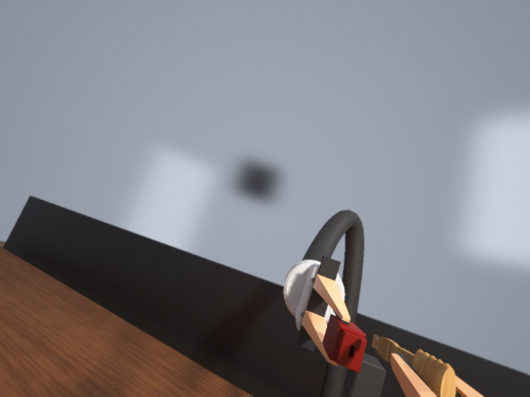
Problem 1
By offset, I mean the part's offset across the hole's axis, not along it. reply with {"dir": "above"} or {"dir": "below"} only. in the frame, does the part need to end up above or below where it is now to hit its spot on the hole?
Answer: {"dir": "below"}
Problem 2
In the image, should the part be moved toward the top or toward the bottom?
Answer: Bottom
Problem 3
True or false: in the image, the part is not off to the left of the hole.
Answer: True
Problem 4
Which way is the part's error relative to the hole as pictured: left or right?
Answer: Right
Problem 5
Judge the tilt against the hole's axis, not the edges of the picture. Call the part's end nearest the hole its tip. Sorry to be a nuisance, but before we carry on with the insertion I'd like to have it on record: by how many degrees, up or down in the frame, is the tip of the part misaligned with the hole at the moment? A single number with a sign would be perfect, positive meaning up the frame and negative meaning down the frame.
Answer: -2°
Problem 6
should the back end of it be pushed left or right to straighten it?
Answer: left
